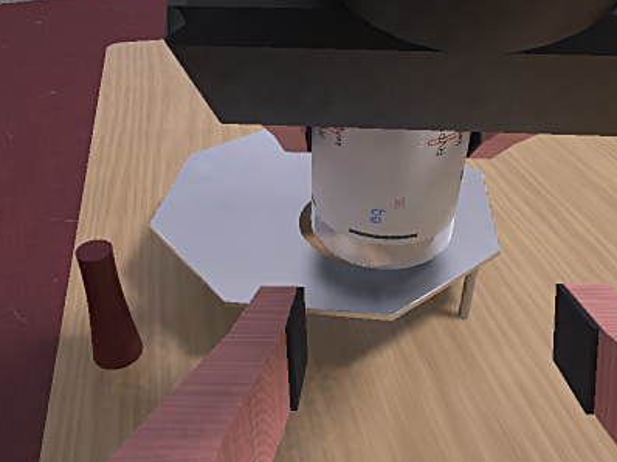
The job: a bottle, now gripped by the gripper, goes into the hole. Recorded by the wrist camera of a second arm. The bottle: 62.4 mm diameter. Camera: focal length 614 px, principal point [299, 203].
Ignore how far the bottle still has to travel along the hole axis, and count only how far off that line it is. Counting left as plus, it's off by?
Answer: -6.5 mm

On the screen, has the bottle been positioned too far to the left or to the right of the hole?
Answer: It has been positioned too far to the right.

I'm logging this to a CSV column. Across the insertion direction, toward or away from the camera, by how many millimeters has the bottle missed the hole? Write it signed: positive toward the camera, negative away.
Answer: 15.1

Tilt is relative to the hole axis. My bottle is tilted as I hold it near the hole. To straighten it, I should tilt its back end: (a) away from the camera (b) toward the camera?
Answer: a
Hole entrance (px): [366, 222]
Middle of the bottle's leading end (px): [380, 224]
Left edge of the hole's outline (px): [299, 217]
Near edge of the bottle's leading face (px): [377, 268]
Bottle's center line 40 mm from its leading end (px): [387, 148]
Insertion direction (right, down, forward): [0.00, 0.83, 0.55]
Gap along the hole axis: 10.2 mm
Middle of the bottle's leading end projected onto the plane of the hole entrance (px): [379, 242]
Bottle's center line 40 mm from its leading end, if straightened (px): [387, 145]
